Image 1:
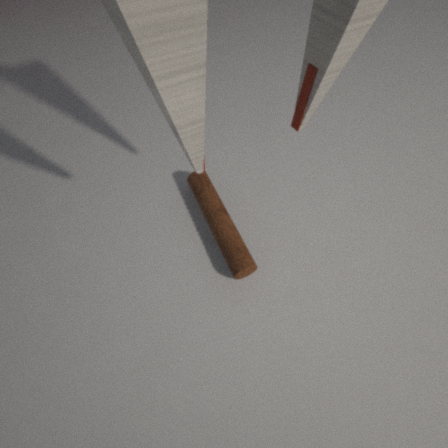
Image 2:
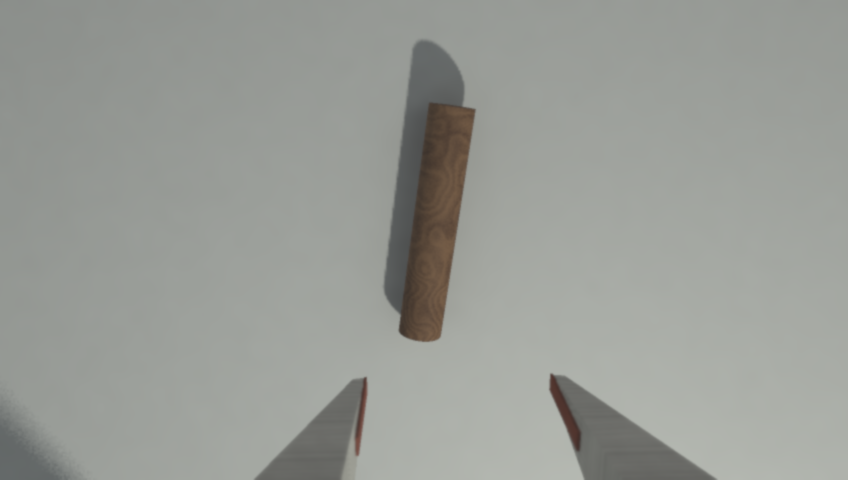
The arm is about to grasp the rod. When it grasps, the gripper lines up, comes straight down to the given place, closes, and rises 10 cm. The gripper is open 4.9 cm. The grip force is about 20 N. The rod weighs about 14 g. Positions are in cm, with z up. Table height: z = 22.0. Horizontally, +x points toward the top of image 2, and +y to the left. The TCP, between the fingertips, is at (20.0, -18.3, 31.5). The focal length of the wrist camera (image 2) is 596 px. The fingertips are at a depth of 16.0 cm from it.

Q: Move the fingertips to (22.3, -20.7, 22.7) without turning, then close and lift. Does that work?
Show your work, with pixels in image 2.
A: Open fingertips: (442, 222) and (564, 220)
Their height above the table: 0.7 cm
Way in: a finger hits the rod at (437, 223).
Answer: No.
